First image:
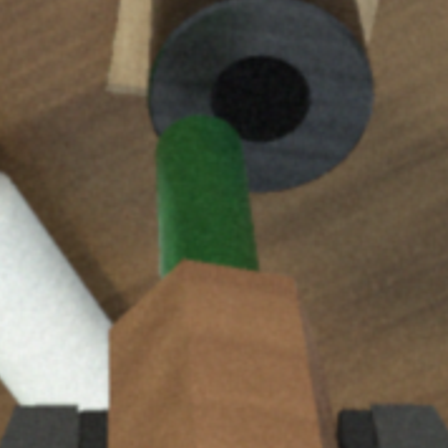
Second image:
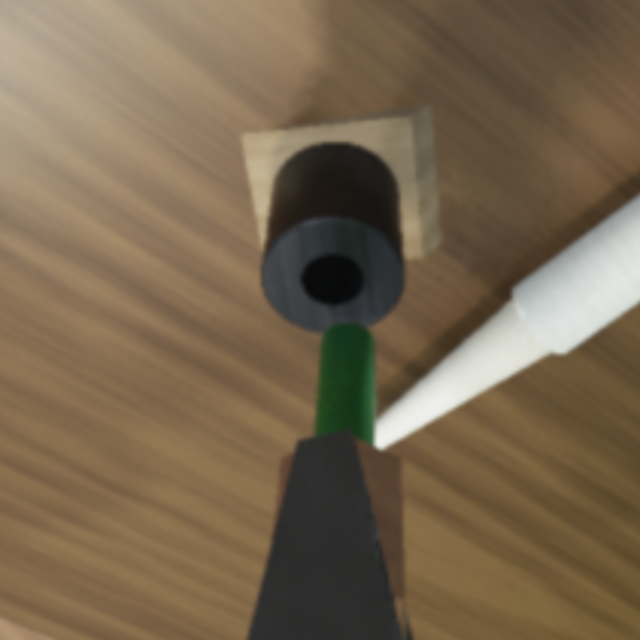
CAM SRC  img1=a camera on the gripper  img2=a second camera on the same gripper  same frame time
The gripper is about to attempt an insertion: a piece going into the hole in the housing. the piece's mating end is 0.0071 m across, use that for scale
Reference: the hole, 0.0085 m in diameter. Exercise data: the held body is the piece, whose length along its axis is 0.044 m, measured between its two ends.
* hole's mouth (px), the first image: (260,99)
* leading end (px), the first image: (199,153)
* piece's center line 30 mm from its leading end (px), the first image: (221,398)
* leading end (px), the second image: (348,344)
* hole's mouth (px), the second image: (332,280)
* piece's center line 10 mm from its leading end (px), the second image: (346,394)
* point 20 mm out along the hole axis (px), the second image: (329,380)
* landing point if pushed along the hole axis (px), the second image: (348,309)
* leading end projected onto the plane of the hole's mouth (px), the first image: (198,107)
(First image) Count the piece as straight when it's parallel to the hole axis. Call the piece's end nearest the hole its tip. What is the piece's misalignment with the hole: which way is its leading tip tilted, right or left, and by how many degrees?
Left, 2 degrees
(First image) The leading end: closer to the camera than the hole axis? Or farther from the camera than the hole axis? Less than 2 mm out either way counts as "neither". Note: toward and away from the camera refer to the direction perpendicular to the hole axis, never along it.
neither
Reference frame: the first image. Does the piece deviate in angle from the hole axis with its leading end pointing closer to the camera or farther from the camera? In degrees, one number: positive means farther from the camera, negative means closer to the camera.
0
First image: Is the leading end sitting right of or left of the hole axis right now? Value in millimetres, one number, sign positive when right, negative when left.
-5.3
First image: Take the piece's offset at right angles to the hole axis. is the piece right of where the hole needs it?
no
